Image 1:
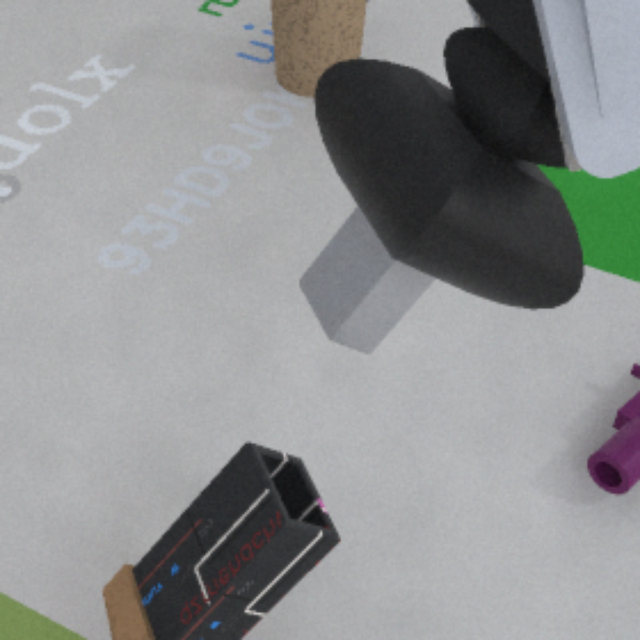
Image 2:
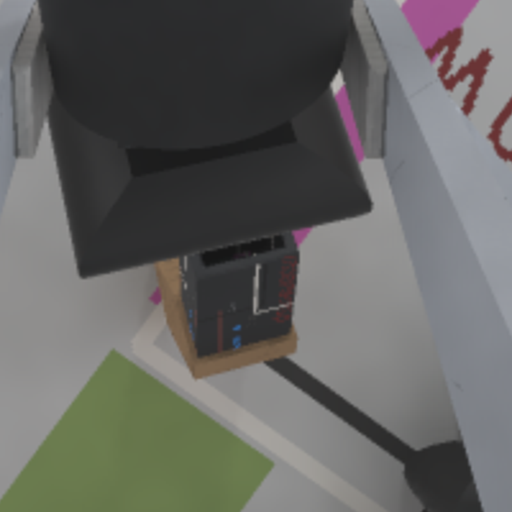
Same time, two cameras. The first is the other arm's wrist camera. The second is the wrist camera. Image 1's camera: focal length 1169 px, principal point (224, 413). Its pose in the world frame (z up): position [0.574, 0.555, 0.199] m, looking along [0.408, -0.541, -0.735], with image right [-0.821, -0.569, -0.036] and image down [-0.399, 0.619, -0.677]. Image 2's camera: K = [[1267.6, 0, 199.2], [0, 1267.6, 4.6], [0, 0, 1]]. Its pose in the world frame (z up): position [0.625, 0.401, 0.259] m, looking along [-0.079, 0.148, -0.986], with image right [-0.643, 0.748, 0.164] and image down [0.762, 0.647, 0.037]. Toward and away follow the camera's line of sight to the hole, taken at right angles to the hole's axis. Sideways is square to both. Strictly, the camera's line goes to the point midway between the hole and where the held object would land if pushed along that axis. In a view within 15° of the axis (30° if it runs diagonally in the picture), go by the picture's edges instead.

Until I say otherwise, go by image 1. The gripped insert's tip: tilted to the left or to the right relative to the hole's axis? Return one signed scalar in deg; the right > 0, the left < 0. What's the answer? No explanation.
+2
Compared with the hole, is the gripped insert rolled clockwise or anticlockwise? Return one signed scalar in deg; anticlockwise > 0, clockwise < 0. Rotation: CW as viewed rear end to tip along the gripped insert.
-2
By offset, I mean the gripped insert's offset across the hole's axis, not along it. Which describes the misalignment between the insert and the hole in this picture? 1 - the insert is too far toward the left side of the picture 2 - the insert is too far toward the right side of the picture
1
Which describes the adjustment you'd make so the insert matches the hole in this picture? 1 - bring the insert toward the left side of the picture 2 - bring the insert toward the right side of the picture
2
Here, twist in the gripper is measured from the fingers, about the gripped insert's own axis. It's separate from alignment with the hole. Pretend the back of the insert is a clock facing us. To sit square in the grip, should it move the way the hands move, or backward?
It should move the way the hands move, 14°.
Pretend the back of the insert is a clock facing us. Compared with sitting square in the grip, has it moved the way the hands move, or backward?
It has moved backward, 14°.
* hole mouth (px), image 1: (294, 488)
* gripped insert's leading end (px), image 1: (332, 319)
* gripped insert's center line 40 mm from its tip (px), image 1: (521, 89)
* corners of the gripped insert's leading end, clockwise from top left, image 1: (298, 284), (336, 299), (367, 354), (328, 339)
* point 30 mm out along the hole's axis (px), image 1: (426, 350)
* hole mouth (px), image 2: (238, 233)
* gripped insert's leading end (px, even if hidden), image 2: (199, 226)
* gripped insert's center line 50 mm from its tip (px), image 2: (199, 26)
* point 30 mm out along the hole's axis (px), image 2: (241, 135)
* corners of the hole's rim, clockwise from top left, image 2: (191, 221), (270, 201), (285, 245), (204, 266)
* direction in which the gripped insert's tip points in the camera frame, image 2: [0.00, 0.57, 0.82]
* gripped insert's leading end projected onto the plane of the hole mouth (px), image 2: (201, 299)
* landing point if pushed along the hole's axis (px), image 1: (231, 434)
